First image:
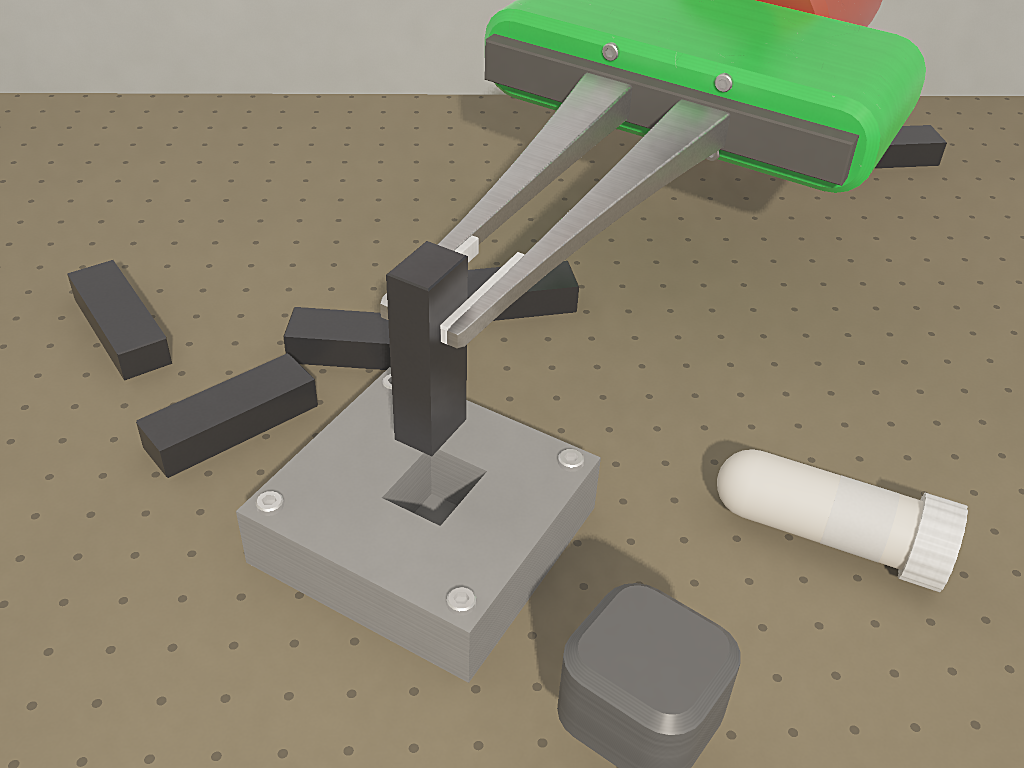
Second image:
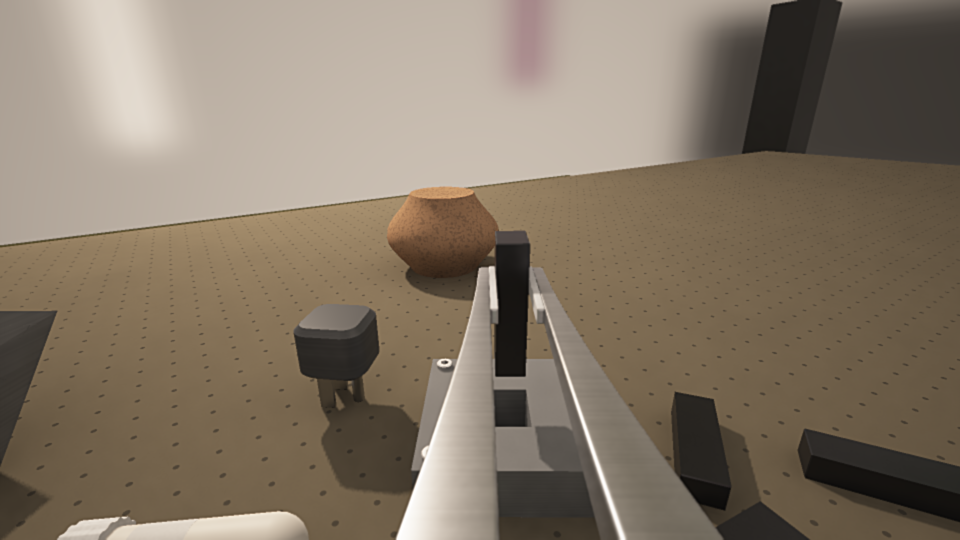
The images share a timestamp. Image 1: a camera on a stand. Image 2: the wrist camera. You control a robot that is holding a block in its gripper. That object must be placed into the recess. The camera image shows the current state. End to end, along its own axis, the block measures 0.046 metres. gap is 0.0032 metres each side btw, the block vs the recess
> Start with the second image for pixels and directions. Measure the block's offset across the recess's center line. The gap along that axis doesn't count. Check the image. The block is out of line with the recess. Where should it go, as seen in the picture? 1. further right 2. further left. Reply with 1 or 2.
2
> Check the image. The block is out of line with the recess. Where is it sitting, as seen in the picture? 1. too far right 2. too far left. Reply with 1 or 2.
1
